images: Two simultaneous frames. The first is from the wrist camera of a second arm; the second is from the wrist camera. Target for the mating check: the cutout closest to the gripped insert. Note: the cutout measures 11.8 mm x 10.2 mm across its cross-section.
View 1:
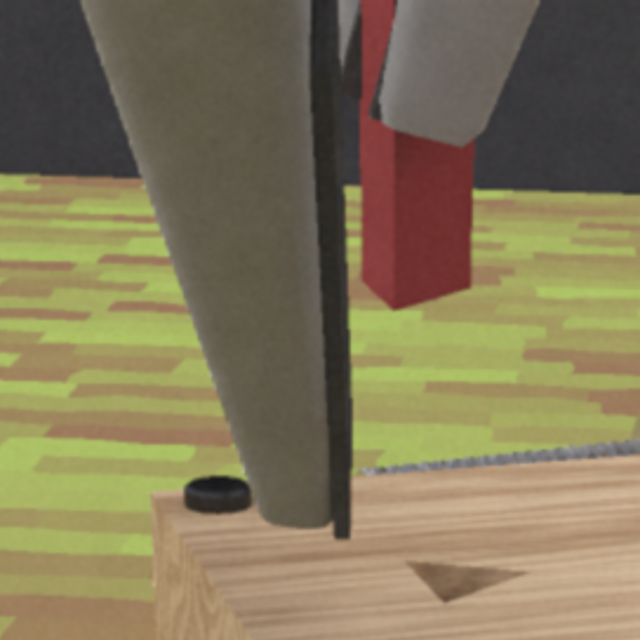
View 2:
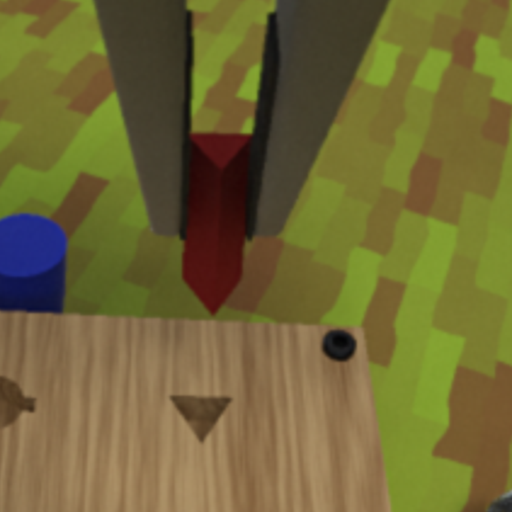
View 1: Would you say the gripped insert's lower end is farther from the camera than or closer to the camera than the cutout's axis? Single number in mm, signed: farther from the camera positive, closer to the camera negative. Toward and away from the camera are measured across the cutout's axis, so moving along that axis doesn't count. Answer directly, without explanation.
-2.0
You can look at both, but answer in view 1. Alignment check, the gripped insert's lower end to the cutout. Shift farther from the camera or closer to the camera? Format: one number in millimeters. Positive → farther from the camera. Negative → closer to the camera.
2.0
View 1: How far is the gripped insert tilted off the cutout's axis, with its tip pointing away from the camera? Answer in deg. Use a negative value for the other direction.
4
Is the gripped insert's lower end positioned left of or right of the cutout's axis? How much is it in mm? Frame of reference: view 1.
4.9 mm left
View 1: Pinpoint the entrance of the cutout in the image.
(460, 578)
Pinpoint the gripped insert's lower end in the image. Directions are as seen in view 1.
(408, 293)
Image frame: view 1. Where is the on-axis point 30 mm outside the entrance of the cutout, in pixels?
(467, 239)
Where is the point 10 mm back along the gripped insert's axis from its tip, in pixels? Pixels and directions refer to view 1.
(409, 173)
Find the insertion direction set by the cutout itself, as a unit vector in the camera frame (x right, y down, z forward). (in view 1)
[-0.02, 0.92, 0.38]
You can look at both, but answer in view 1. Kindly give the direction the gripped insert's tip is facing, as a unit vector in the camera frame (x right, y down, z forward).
[-0.01, 0.90, 0.44]
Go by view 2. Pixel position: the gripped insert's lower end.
(212, 291)
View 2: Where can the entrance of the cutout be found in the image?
(201, 411)
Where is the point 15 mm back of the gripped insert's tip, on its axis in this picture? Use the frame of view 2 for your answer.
(216, 220)
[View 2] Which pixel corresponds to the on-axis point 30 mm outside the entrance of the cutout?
(218, 298)
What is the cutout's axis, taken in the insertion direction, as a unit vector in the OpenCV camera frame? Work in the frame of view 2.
[-0.07, 0.66, 0.75]
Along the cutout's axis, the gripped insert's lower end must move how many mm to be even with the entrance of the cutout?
25.8 mm
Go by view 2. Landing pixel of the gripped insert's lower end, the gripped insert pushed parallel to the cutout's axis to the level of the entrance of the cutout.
(198, 387)
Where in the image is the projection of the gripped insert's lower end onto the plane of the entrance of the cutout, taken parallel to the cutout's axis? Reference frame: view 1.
(404, 584)
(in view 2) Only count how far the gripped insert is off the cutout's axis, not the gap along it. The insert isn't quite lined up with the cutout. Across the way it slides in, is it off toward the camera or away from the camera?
away
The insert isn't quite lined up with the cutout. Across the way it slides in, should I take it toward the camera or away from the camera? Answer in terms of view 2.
toward
